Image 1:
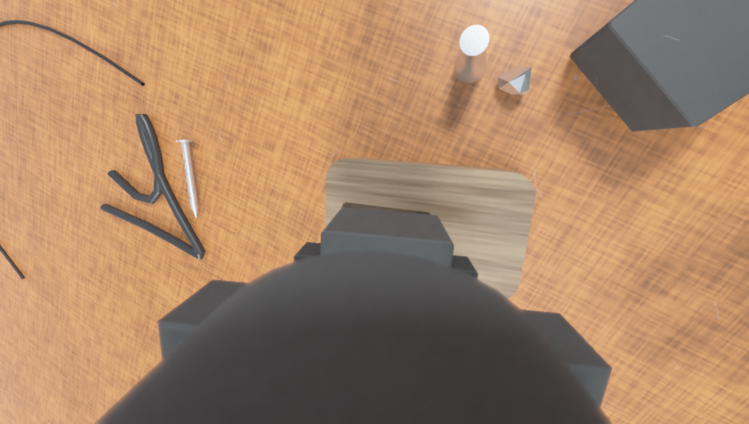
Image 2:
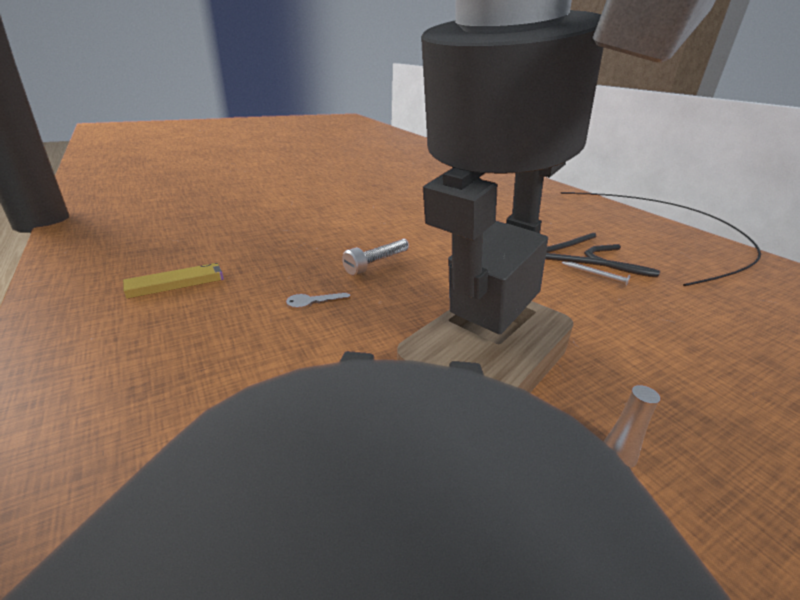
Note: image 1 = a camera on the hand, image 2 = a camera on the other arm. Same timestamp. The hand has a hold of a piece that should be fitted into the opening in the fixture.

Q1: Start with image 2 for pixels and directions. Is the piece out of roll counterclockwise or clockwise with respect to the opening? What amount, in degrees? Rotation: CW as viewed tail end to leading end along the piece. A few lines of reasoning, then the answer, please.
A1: Across its leading end, its midline runs from (471, 291) to (521, 312)
Matched to the opening, that would run from (471, 291) to (521, 311)
So it's rolled about 1° clockwise
Answer: Clockwise, 1°

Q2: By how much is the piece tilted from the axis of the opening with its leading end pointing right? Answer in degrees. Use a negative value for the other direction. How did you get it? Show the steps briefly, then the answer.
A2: Leading end at (495, 301)
30 mm back along its center line: (497, 263)
If it were straight, that would be at (503, 259)
The difference has a component of 4.4 px left
At about 1.69 px/mm, that's 4.4 / 1.69 = 2.6 mm
Its tail end leans asin(2.6 / 30) = 5° that way, so its leading end points right
Answer: 5

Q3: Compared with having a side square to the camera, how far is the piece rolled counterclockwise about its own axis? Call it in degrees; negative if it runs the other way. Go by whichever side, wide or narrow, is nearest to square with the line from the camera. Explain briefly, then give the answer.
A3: Across its leading end, its midline runs from (471, 291) to (521, 312)
Square to the camera, that would run from (467, 299) to (524, 303)
So it's rolled about 29° clockwise
Answer: -29

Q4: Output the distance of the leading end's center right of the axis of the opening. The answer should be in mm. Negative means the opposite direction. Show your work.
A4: Leading end at (495, 301), opening at (493, 316)
Gap along the axis ≈ 15.1 mm
Pushed straight in, it lands at (492, 320)
Its miss has a component of 0.2 px left
Scale that way ≈ 1.52 px/mm
Offset = 0.2 / 1.52 = 0.1 mm
Answer: -0.1

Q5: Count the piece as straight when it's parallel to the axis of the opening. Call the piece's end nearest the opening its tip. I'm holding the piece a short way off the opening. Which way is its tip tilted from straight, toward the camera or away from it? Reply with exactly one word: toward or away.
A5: away

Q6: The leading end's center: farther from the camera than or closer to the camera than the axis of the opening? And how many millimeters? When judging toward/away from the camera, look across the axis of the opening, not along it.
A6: Closer, 6.1 mm

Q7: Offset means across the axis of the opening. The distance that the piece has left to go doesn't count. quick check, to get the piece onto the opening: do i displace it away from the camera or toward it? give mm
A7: away from the camera, 6.1 mm

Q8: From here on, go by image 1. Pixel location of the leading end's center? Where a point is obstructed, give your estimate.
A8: (386, 245)

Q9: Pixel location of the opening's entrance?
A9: (382, 239)

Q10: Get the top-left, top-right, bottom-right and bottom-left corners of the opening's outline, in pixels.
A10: (342, 201), (431, 212), (424, 277), (339, 263)

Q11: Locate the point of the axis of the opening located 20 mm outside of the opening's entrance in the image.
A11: (373, 250)

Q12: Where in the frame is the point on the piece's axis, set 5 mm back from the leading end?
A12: (386, 248)

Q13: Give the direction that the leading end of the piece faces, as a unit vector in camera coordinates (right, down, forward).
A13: [0.06, -0.23, 0.97]

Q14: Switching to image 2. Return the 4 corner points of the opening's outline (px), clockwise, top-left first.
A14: (446, 320), (488, 291), (537, 311), (499, 345)

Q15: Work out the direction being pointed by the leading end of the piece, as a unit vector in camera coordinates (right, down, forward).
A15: [0.10, 0.76, 0.64]

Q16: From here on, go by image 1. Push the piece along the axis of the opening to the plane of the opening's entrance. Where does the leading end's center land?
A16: (392, 236)

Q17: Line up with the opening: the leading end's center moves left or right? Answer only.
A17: Left

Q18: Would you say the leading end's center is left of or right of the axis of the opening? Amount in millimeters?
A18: Right, 5.7 mm
